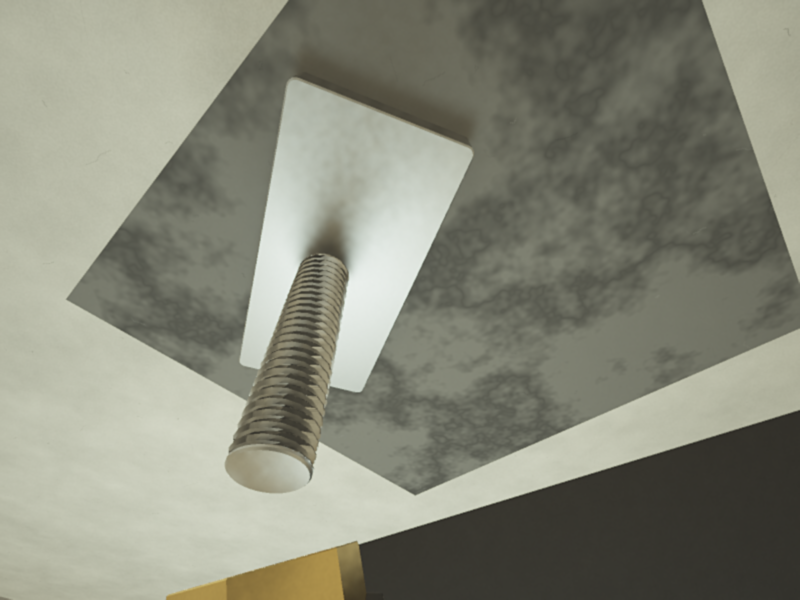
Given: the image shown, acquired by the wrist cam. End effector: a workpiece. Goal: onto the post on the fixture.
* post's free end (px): [268, 473]
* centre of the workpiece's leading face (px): [272, 564]
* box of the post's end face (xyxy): [226, 450, 309, 493]
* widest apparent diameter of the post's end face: 84 px
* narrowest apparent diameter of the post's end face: 42 px
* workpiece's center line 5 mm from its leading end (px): [273, 589]
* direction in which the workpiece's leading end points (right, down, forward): [-0.24, -0.84, 0.49]
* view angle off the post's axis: 63°
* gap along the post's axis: 18.0 mm
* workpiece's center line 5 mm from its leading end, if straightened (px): [266, 589]
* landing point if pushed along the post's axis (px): [288, 491]
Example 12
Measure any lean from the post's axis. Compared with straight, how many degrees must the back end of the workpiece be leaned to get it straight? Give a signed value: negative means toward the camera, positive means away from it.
-18°
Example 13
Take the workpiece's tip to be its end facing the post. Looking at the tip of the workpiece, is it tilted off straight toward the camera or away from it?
Toward
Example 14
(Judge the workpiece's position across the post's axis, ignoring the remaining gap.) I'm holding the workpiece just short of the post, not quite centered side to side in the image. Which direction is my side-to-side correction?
Leftward.
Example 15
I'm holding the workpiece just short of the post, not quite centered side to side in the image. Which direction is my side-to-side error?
Rightward.
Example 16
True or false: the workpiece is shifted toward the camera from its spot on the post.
False
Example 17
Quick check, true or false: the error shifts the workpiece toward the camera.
False
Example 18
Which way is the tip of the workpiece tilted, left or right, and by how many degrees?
Left, 20 degrees
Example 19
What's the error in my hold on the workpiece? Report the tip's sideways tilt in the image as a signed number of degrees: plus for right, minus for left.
-20°
